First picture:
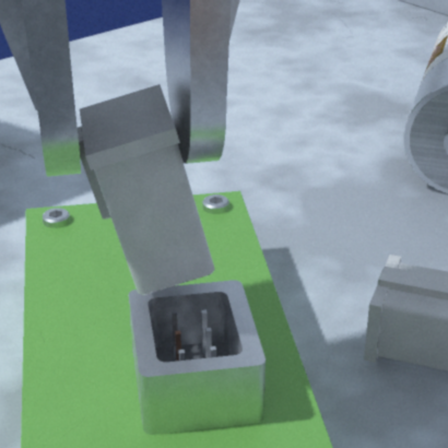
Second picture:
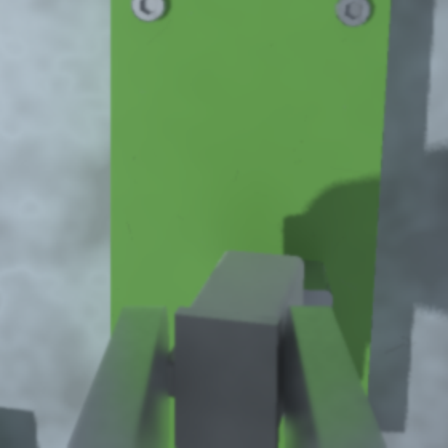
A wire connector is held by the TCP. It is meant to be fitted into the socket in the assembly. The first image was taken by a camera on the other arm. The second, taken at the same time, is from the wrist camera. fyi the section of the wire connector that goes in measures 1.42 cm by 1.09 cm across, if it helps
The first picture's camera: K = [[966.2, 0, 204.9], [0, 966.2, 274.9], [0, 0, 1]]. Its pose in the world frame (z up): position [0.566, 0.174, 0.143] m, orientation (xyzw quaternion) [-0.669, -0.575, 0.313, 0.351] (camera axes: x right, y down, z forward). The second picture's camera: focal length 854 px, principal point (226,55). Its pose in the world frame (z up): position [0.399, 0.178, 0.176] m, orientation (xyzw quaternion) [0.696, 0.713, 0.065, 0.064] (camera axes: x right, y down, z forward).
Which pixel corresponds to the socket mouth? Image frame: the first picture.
(193,325)
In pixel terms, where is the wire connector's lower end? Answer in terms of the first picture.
(170,259)
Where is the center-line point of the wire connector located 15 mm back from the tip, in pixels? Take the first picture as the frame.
(140,166)
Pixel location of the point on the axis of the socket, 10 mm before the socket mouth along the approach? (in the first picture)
(191,263)
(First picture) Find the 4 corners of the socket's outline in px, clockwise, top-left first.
(147,298), (226,290), (244,354), (157,363)
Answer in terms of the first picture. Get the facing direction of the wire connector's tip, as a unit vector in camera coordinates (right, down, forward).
[0.25, 0.81, 0.54]
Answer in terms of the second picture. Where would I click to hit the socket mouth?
(272,353)
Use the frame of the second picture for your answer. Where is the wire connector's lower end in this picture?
(262,303)
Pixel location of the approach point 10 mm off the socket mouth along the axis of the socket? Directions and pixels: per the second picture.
(276,394)
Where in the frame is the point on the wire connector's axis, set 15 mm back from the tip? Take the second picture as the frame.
(238,356)
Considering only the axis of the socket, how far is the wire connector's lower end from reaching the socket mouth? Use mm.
4.4 mm
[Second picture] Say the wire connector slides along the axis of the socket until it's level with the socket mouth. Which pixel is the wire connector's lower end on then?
(261,288)
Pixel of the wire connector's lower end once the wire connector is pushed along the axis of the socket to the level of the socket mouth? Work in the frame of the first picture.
(172,285)
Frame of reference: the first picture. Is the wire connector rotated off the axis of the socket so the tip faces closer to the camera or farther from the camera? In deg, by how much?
0.9 degrees closer
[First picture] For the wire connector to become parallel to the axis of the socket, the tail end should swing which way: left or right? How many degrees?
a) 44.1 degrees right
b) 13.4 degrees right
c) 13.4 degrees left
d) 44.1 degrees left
b
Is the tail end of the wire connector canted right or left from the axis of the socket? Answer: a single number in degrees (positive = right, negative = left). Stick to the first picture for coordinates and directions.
-13.4
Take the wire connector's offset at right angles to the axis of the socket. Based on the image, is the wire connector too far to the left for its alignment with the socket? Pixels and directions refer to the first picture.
Yes
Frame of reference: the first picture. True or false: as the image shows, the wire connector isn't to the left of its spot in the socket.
False
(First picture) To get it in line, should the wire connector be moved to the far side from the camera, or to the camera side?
To the camera side, 9.6 mm.
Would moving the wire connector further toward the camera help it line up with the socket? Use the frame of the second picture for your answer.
No
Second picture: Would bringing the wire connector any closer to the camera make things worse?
Yes
